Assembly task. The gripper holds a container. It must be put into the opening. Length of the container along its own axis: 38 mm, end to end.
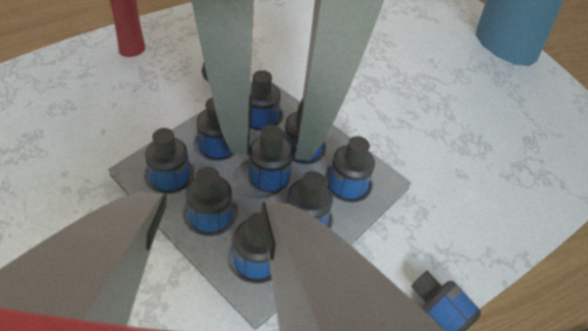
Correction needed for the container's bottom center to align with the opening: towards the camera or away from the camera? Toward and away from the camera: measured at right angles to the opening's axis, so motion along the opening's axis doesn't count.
Away
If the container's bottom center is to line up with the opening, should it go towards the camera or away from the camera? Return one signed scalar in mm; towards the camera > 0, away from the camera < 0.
-1.5
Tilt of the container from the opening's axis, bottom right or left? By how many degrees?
Right, 1°
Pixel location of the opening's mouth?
(259, 176)
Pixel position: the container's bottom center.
(269, 177)
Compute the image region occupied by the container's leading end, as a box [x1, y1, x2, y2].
[252, 164, 286, 191]
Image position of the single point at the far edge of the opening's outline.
(260, 158)
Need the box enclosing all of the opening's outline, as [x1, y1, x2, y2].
[234, 158, 284, 197]
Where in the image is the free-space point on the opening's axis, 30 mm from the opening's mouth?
(261, 142)
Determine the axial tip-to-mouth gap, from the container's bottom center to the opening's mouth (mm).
1.8 mm
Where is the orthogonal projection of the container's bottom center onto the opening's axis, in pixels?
(259, 175)
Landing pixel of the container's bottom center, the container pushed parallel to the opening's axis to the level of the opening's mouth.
(269, 179)
